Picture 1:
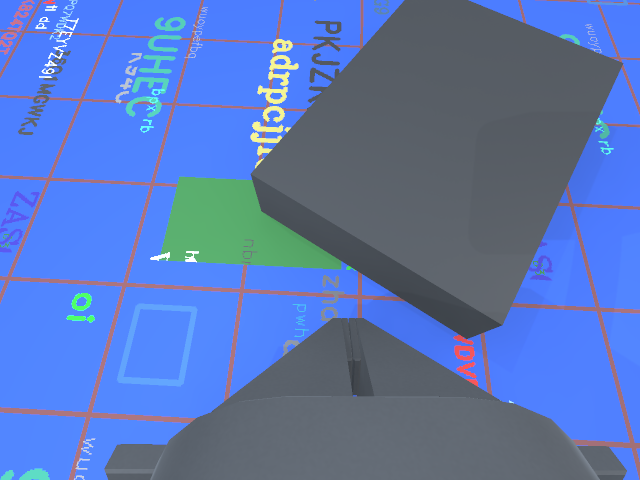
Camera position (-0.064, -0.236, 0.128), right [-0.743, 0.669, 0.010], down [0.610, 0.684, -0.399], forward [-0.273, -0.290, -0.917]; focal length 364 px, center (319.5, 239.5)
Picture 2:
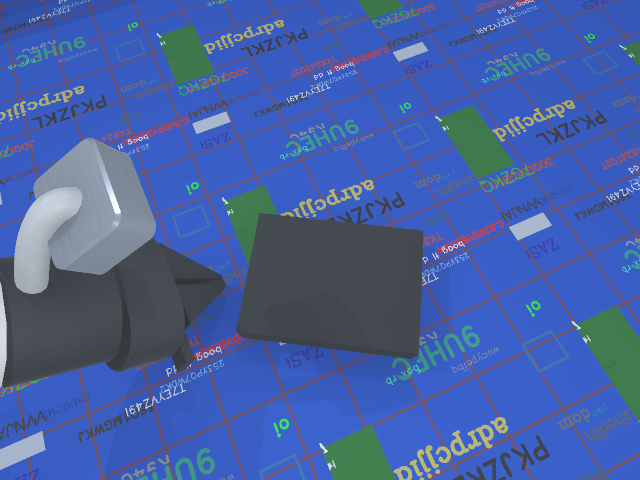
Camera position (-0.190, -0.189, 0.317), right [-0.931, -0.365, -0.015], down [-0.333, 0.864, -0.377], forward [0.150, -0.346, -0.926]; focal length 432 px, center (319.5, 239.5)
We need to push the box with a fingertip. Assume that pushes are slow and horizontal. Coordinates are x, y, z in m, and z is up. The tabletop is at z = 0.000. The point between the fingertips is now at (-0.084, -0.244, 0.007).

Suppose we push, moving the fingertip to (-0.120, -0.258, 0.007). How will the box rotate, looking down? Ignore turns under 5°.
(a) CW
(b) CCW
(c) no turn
c

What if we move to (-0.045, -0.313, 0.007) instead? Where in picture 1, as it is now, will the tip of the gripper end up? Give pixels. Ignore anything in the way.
(132, 261)
